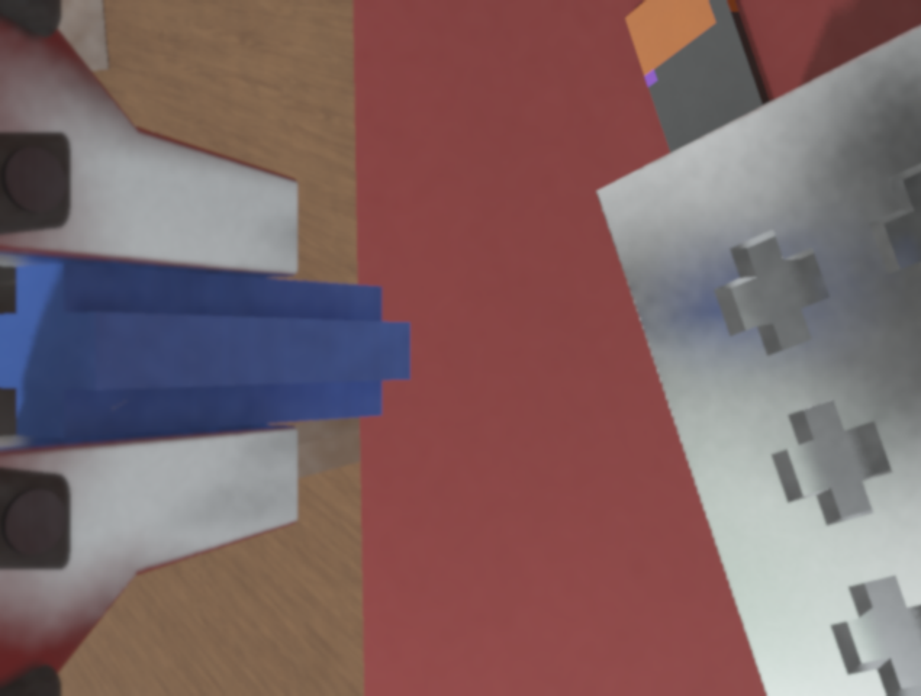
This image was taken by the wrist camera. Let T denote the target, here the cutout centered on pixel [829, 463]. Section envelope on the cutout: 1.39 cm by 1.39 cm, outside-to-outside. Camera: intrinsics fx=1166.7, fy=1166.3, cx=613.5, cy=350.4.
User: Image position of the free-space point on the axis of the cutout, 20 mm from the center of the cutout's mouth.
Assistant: [755, 494]
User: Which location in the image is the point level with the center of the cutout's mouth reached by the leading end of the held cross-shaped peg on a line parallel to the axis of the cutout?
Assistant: [562, 327]
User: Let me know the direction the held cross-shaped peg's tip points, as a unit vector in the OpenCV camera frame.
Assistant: [0.50, 0.00, 0.87]
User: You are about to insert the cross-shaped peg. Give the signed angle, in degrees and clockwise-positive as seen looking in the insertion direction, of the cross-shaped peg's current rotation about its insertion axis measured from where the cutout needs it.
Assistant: +19°
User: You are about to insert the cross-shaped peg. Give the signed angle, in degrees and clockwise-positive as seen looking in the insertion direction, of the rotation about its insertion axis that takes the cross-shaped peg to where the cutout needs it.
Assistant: -19°
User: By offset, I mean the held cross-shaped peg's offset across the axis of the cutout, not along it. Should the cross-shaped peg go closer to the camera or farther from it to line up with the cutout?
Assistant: Closer
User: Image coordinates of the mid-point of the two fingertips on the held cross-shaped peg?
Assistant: [251, 350]
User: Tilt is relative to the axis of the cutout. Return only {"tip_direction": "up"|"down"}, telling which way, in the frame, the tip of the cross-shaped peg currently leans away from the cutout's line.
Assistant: {"tip_direction": "down"}
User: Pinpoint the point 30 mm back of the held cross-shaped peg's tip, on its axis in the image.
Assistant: [118, 350]
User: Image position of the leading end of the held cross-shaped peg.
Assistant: [360, 350]
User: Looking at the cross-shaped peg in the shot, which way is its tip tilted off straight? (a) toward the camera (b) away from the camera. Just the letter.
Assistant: b
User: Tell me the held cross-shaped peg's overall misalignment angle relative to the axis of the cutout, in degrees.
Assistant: 6 deg
